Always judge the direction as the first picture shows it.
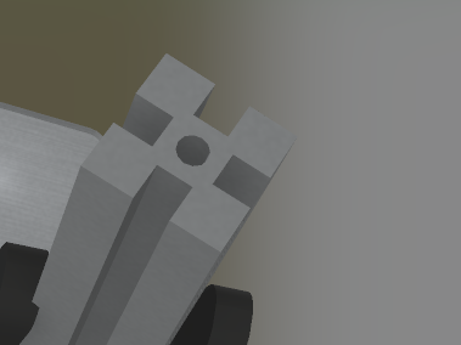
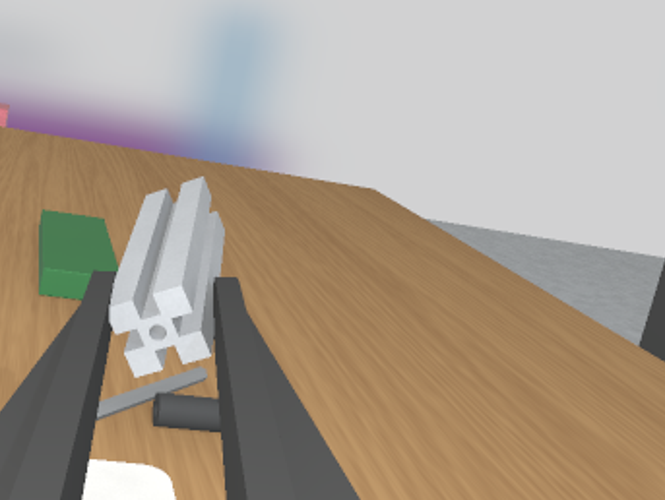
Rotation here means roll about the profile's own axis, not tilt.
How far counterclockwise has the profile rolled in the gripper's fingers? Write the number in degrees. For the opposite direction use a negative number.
-24
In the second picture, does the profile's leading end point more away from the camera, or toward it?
Away
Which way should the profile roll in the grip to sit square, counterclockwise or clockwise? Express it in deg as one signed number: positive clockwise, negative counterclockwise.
-24
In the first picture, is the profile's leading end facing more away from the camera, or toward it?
Toward
